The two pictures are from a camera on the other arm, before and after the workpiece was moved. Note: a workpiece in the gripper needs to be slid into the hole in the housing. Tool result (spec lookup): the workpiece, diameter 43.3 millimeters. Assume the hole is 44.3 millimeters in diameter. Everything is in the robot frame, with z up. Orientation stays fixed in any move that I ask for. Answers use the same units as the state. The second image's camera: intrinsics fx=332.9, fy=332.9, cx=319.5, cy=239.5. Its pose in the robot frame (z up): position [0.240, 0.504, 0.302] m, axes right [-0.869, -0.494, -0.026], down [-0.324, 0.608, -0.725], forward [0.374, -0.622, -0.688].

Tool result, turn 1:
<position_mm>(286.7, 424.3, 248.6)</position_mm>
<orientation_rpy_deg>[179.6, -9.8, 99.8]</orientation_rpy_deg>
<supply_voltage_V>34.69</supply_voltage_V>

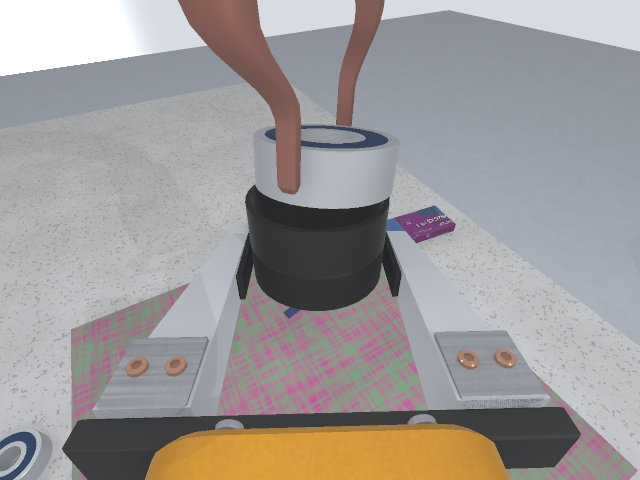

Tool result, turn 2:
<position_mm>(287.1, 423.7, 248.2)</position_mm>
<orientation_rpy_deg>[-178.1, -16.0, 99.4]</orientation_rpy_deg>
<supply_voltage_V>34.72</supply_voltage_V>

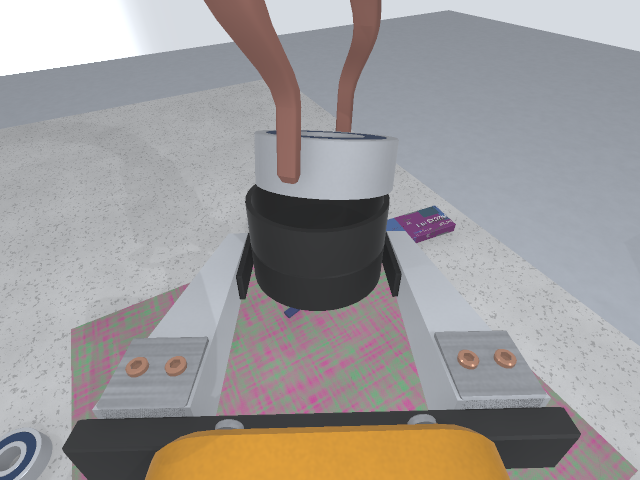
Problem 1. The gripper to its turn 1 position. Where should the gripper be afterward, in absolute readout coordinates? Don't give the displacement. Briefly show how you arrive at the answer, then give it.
Now at (287.1, 423.7, 248.2)
Move by (-0.4, 0.6, 0.4)
x: 287.1 - 0.4 = 286.7
y: 423.7 + 0.6 = 424.3
z: 248.2 + 0.4 = 248.6
Answer: (286.7, 424.3, 248.6)
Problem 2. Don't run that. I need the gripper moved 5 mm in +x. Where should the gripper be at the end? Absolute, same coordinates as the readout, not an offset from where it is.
(292.1, 423.7, 248.2)
